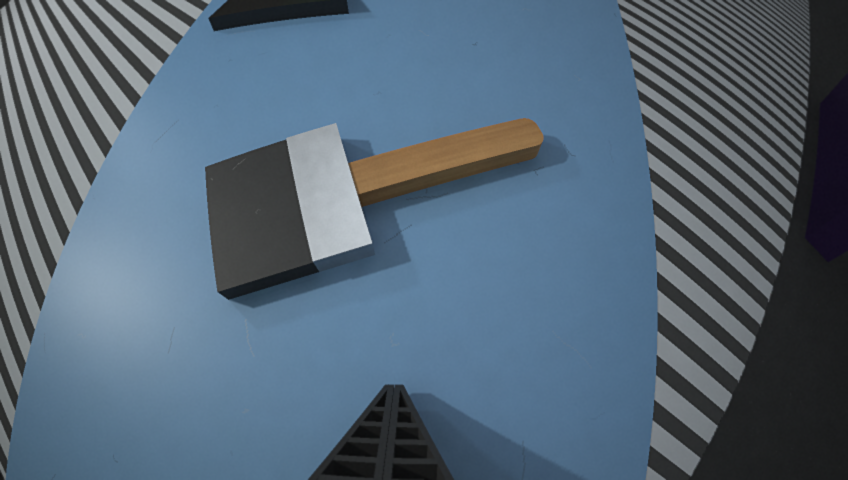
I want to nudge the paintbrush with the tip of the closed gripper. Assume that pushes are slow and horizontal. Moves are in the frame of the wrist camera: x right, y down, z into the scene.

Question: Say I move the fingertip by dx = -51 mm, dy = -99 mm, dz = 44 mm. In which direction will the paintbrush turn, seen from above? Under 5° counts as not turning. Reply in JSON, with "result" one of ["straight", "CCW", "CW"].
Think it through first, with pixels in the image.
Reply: The push goes from (394, 397) to (297, 164).
In the image, it goes mostly up.
The center of mass is at (335, 190).
The push's line passes left of the center of mass.
Pushing up, left of the center of mass, turns it clockwise.
Answer: {"result": "CW"}
